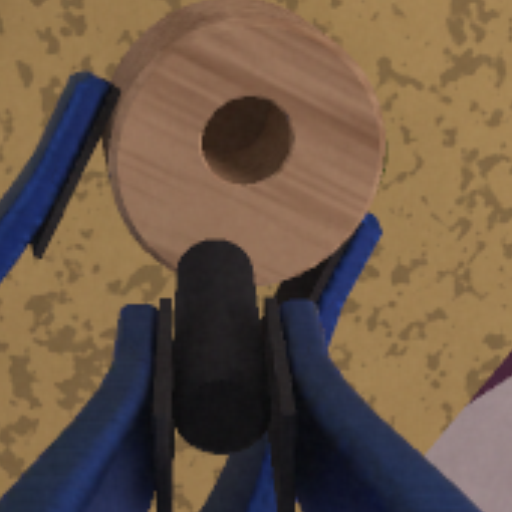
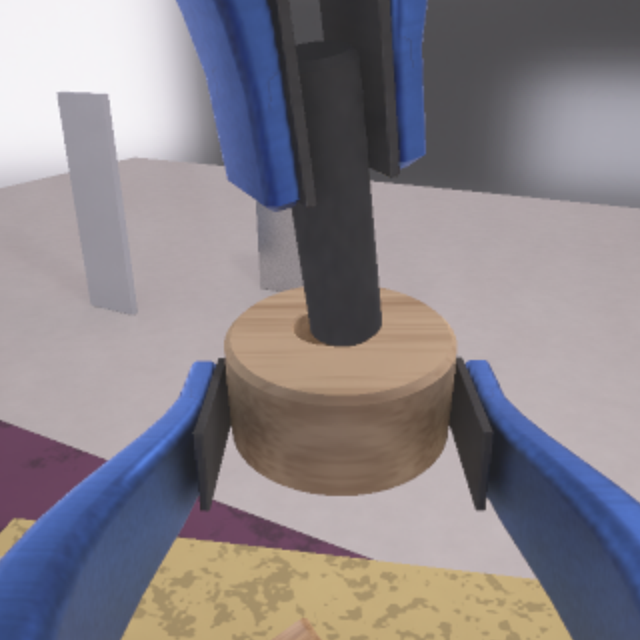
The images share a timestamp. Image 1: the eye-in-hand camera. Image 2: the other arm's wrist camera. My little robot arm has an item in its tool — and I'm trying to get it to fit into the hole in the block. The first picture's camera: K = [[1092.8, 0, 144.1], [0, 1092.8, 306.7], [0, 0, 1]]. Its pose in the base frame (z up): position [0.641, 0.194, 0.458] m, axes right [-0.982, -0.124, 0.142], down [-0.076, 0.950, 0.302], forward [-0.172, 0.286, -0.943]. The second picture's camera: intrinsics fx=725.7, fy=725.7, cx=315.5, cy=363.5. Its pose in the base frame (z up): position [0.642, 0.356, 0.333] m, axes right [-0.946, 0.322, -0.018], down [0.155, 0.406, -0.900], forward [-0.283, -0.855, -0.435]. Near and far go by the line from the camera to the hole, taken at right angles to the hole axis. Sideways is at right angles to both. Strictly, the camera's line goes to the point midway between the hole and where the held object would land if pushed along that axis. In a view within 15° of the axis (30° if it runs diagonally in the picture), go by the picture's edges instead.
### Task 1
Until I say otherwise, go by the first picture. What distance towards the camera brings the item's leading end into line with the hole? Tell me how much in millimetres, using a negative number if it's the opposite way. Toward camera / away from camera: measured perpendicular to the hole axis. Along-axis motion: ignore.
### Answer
14.5

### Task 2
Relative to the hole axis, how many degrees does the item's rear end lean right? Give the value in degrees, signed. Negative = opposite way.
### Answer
-7

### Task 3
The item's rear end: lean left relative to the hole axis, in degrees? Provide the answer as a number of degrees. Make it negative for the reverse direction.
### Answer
7
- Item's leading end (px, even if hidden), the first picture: (214,272)
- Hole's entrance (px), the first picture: (247,142)
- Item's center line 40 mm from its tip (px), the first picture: (220,384)
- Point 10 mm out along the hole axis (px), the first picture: (257,158)
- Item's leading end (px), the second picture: (346,329)
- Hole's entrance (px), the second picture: (329,325)
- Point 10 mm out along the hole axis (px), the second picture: (329,283)
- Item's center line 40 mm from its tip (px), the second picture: (320,112)
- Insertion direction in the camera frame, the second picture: [0.01, 0.84, 0.54]
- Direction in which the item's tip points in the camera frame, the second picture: [0.13, 0.80, 0.59]
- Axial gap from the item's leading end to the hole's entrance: 10.8 mm
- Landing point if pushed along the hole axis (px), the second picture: (346,378)
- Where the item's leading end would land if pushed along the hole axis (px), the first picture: (205,249)
